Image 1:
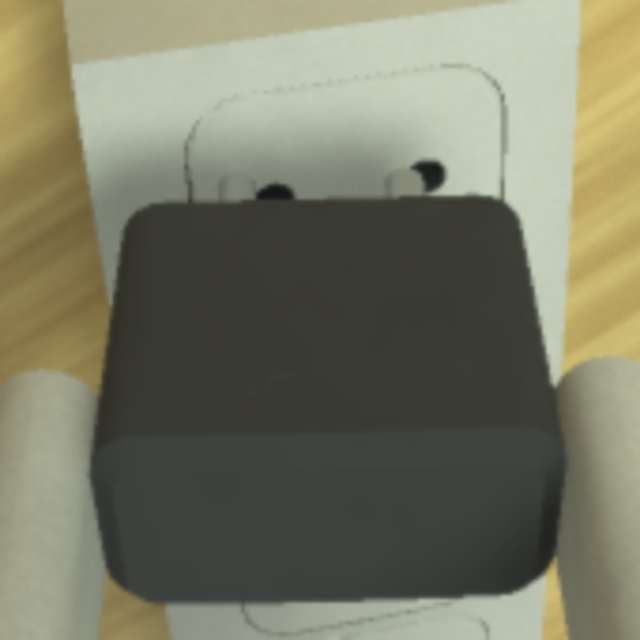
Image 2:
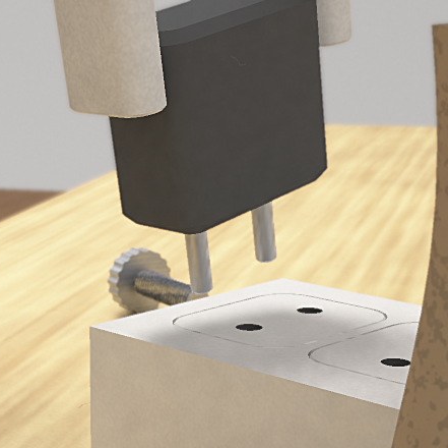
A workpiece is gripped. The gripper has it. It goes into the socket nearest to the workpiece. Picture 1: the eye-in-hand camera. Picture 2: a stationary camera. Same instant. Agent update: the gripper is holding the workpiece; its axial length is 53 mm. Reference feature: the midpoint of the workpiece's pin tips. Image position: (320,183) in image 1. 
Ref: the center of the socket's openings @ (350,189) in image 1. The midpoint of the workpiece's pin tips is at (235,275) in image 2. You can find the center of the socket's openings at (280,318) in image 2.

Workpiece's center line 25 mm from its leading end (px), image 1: (324,327)
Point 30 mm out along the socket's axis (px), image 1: (411,347)
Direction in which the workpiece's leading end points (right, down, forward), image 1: [-0.02, -0.51, 0.86]
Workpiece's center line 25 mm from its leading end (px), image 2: (222,155)
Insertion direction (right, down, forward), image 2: [0.02, 0.95, 0.31]
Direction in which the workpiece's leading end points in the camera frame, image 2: [0.16, 0.89, 0.42]
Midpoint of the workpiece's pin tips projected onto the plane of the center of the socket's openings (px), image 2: (234,316)
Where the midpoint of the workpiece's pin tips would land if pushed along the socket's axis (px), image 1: (306,142)
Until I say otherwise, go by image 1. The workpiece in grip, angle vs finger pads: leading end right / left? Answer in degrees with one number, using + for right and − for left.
0
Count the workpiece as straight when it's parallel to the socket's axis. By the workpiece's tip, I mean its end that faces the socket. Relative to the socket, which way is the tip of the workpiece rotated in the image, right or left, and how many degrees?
Right, 10 degrees
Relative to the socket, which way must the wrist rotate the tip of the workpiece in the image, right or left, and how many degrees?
Left, 10 degrees
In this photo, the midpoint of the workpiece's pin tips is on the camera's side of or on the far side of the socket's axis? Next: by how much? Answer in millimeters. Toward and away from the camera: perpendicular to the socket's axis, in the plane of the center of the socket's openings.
Camera's side, 8.8 mm
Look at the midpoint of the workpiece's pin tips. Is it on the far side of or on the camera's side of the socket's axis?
Camera's side
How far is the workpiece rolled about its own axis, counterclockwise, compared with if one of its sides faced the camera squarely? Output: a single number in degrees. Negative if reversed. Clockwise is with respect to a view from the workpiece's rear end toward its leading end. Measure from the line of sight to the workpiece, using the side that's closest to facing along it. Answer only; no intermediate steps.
0
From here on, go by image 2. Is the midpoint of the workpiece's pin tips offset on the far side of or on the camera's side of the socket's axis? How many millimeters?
Far side, 1.2 mm
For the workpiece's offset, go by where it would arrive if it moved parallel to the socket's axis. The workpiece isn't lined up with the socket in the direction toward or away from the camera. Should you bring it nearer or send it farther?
Nearer
